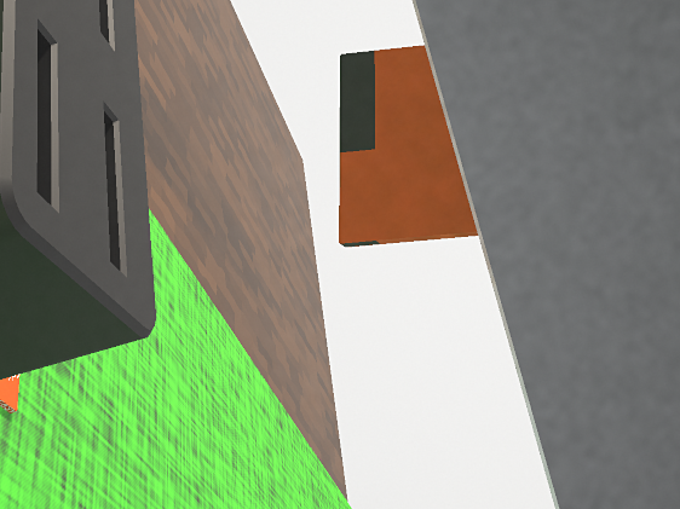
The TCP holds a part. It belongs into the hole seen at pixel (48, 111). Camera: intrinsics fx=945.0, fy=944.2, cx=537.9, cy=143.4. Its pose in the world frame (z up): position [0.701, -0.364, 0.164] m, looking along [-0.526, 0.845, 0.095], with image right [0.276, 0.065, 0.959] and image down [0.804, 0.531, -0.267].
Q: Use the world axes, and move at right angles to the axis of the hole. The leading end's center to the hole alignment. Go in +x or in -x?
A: -x

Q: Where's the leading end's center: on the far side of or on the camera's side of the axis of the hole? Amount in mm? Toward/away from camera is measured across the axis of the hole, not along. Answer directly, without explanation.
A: Camera's side, 7.6 mm

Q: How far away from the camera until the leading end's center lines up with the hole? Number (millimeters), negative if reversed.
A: 7.6

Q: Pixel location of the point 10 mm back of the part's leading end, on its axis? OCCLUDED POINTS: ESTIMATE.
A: [422, 140]

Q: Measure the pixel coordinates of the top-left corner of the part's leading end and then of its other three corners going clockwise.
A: [339, 54], [344, 60], [344, 247], [338, 243]

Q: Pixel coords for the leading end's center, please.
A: [341, 148]

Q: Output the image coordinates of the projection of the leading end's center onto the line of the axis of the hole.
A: [317, 41]

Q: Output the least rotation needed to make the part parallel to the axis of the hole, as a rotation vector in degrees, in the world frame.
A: [-4, -14, 0]

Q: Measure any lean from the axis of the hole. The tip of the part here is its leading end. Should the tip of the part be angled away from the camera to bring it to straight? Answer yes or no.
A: no

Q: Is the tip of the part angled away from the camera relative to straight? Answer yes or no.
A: yes

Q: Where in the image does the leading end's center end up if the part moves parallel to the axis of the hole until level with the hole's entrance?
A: [58, 225]

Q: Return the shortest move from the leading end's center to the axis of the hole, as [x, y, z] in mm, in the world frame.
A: [-15.4, -2.4, 0.0]

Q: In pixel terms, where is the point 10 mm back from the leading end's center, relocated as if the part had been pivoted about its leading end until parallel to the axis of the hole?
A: [422, 126]

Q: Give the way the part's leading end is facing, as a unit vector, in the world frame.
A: [-0.25, 0.07, -0.97]

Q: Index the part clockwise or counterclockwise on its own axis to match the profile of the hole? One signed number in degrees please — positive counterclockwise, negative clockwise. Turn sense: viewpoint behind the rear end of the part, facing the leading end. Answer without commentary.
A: -13

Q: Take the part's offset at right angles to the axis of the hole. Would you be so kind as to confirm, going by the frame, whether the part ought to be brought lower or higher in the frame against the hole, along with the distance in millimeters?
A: Higher, 13.5 mm

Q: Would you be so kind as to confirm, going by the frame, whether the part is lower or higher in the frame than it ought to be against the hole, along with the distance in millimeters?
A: Lower, 13.5 mm

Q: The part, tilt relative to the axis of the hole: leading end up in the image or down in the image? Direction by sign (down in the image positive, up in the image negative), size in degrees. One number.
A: -9

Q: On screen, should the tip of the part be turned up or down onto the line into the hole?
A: down

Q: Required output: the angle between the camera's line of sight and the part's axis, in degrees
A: 73°
